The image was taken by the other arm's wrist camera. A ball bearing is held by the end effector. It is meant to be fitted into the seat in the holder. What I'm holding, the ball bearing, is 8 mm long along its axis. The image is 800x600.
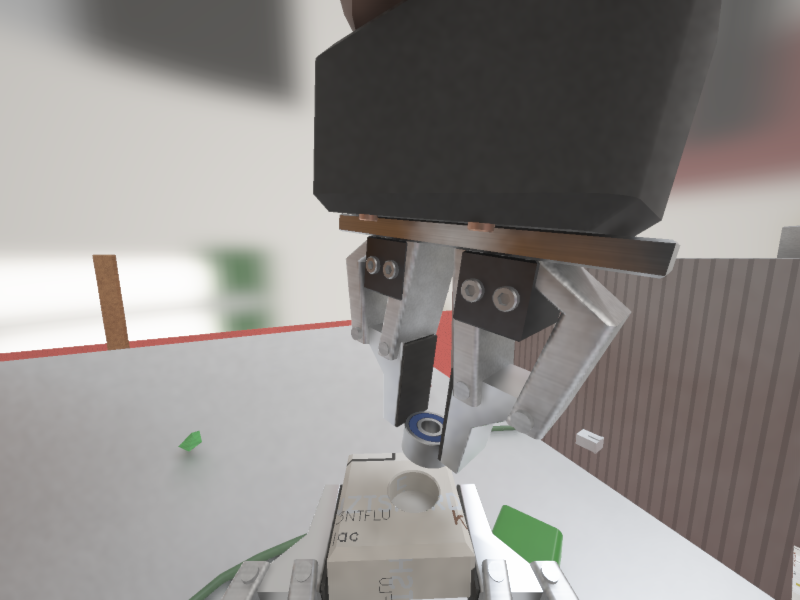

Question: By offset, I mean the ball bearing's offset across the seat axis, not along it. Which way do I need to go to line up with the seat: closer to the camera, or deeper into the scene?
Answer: Deeper into the scene.

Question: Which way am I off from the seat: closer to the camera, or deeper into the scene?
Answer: Closer to the camera.

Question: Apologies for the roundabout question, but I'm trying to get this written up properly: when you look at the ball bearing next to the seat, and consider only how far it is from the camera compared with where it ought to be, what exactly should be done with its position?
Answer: Move it farther from the camera

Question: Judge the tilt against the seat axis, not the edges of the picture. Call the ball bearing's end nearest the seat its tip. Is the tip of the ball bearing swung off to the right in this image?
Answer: No.

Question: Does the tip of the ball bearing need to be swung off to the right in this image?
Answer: Yes.

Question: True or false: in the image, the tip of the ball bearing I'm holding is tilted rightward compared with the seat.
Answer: False

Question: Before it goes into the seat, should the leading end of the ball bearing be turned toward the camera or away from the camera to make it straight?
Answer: toward

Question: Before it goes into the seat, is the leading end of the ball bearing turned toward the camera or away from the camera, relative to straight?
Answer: away

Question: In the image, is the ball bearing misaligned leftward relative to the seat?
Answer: No

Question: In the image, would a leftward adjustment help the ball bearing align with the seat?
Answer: Yes

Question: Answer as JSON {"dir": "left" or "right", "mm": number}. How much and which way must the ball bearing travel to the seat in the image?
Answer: {"dir": "left", "mm": 4.5}
